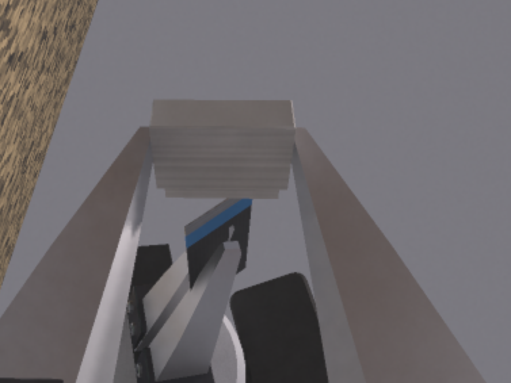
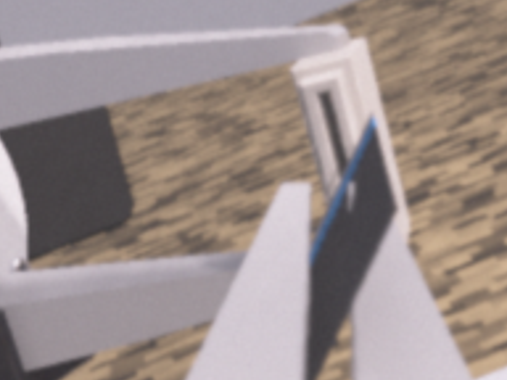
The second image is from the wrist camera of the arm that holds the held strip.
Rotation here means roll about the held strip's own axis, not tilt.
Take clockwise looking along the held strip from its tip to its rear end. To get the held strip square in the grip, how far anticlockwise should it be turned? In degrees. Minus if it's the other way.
-24
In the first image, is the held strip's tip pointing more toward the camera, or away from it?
Toward
